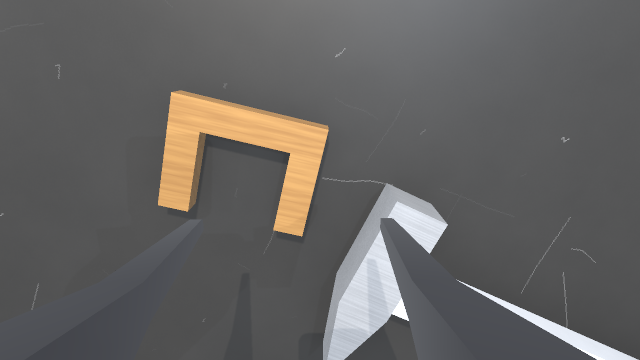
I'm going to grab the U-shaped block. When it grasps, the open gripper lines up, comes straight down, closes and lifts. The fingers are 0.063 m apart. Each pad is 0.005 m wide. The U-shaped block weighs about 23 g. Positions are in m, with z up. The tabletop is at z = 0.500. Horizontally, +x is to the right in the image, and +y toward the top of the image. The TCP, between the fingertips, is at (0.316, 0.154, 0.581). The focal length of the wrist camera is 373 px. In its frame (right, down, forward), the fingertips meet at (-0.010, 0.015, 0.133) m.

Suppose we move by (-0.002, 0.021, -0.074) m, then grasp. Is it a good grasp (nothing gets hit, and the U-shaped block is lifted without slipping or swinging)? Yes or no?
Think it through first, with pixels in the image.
Open fingertips: (237, 130) and (356, 129)
Their height above the table: 0.007 m
Way in: a finger hits the U-shaped block at (235, 136).
Answer: No
